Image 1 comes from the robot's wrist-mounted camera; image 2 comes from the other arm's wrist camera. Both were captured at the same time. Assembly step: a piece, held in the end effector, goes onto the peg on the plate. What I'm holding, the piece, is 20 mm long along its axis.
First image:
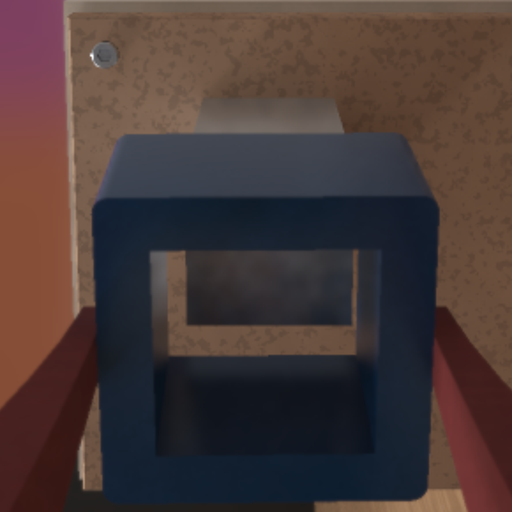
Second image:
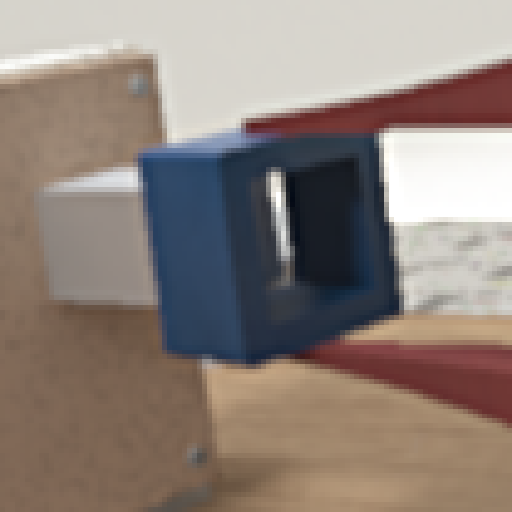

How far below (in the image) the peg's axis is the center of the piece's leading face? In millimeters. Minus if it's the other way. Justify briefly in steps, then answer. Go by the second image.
Leading end at [231, 232], peg at [235, 234]
Gap along the axis ≈ 1.5 mm
Pushed straight on, it lands at [225, 232]
Its miss has a component of 1.9 px toward the top of the picture
Scale that way ≈ 6.26 px/mm
Offset = 1.9 / 6.26 = 0.3 mm
=> -0.3
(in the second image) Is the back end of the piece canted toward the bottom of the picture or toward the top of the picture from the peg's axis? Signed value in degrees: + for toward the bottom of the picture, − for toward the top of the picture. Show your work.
Leading end at [231, 232]
20 mm back along its center line: [313, 237]
If it were straight, that would be at [319, 233]
The difference has a component of 4.4 px toward the bottom of the picture
At about 6.65 px/mm, that's 4.4 / 6.65 = 0.7 mm
Its back end leans asin(0.7 / 20) = 2° that way, so its leading end points toward the top of the picture
=> 2
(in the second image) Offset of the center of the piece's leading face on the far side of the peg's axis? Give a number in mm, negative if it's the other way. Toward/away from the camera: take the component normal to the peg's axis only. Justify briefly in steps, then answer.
The second image: leading end at [231, 232], peg at [235, 234]
The first image: leading end at [262, 268], peg at [269, 246]
Let g be the gap along the axis, d the offset away from the second image's camera, and s the offset downward in the second image
s ≈ -0.3 mm
In the second image it looks -0.7 mm out along the axis: 0.67 g + 0.74 d = -0.7
In the first image it looks 2.5 mm out along the axis: 0.32 g - 0.92 d + 0.23 s = 2.5
Solving: g = 1.5 mm, d = -2.3 mm
=> -2.3
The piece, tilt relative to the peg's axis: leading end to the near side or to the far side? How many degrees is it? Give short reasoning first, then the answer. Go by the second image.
Leading end at [231, 232]
20 mm back along its center line: [313, 237]
If it were straight, that would be at [319, 233]
The difference has a component of 5.8 px to the near side
At about 4.71 px/mm, that's 5.8 / 4.71 = 1.2 mm
Its back end leans asin(1.2 / 20) = 3° that way, so its leading end points to the far side
=> 3° to the far side
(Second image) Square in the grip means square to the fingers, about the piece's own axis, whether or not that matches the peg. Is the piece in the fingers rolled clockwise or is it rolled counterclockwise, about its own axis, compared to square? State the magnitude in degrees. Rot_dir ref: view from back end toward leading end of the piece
0°
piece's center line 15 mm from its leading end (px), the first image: [264, 329]
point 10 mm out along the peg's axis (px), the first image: [269, 277]
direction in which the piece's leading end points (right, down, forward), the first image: [-0.02, -0.25, 0.97]
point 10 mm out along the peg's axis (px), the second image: [278, 234]
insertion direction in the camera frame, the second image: [-0.74, 0.06, 0.67]
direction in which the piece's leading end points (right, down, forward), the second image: [-0.70, 0.04, 0.71]
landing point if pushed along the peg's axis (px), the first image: [262, 264]
